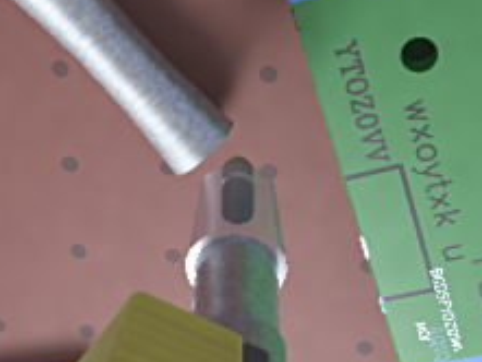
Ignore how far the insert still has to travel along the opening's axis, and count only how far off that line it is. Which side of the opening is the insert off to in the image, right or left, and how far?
Left, 19.4 mm
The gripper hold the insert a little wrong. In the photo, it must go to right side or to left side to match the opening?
Right side
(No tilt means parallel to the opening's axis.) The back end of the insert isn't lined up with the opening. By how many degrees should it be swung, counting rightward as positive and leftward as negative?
-7°
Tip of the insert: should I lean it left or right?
Right.
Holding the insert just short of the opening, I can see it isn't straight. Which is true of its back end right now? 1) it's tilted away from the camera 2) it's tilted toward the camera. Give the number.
1
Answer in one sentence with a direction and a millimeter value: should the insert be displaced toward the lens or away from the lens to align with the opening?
It should be displaced 16.4 mm toward the lens.
